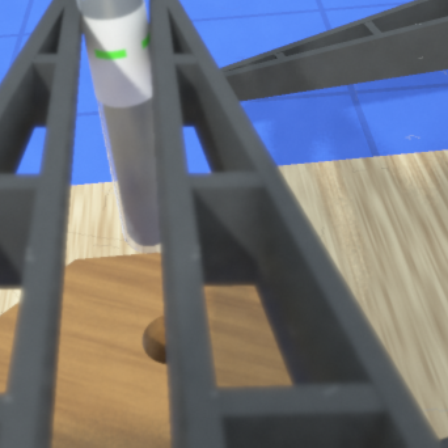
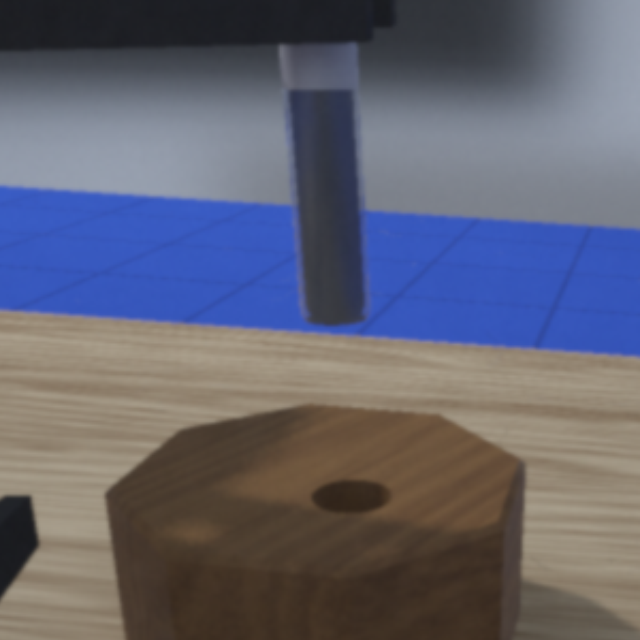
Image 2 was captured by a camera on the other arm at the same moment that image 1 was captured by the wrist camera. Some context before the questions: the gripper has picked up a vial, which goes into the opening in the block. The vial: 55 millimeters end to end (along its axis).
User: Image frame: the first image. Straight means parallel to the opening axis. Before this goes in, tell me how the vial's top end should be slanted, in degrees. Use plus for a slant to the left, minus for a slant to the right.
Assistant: -2°
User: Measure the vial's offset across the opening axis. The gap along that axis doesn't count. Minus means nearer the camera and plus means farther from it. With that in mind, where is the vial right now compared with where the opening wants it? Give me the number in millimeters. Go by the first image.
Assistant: -2 mm
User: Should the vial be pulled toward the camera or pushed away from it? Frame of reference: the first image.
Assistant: pushed
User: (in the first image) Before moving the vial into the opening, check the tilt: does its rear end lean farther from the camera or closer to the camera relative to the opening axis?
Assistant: Closer
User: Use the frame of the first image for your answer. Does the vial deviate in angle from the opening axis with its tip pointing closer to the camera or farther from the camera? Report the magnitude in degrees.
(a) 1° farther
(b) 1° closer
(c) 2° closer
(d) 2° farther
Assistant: d
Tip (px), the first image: [152, 234]
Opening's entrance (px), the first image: [174, 338]
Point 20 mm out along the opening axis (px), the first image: [163, 247]
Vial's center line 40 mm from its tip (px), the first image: [113, 12]
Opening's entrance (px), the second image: [351, 496]
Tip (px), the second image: [336, 318]
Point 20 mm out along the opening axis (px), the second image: [347, 355]
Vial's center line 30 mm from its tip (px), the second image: [319, 67]
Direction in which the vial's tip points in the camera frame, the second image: [-0.01, 0.93, 0.38]
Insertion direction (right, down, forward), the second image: [-0.04, 0.91, 0.42]
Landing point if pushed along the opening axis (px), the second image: [342, 490]
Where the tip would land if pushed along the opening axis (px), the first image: [165, 347]
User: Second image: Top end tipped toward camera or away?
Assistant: away
